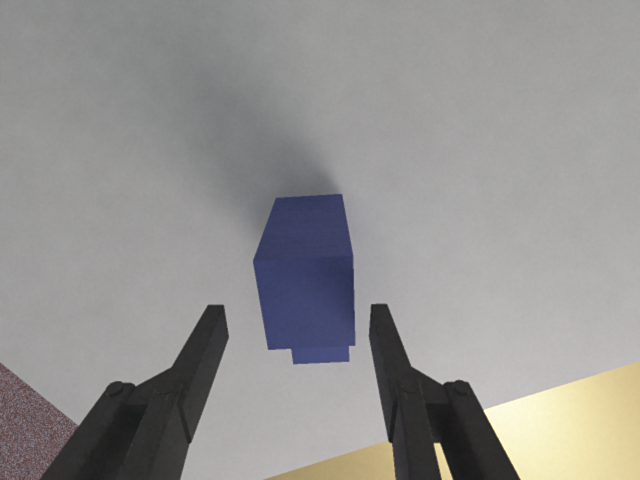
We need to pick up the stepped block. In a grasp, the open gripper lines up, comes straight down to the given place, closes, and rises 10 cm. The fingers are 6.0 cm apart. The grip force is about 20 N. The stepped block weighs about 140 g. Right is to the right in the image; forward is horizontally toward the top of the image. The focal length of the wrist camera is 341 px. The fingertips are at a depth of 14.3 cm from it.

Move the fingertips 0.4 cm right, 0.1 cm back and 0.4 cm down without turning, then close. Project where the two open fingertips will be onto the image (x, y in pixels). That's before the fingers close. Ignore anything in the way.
[238, 316] and [377, 316]

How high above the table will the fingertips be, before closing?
6.4 cm

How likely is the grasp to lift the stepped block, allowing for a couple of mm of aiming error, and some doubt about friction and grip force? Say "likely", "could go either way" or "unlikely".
likely

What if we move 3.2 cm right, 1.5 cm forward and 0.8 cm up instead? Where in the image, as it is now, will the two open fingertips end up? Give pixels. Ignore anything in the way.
[301, 304] and [459, 303]

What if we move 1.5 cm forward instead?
[222, 290] and [372, 290]

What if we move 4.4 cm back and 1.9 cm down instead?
[245, 364] and [359, 363]

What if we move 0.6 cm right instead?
[240, 321] and [383, 321]
